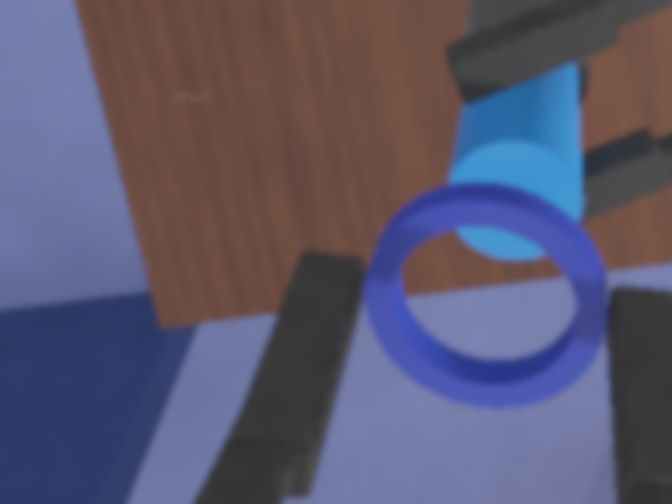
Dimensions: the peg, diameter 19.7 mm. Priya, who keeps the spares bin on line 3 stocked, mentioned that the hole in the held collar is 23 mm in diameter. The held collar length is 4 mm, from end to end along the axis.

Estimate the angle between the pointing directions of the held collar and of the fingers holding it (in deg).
4
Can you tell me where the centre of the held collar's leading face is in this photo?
(488, 284)
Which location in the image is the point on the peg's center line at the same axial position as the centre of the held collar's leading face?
(507, 286)
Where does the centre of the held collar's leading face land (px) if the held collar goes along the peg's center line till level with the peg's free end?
(497, 199)
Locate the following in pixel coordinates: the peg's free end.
(514, 201)
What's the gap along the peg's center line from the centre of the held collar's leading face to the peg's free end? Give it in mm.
17 mm
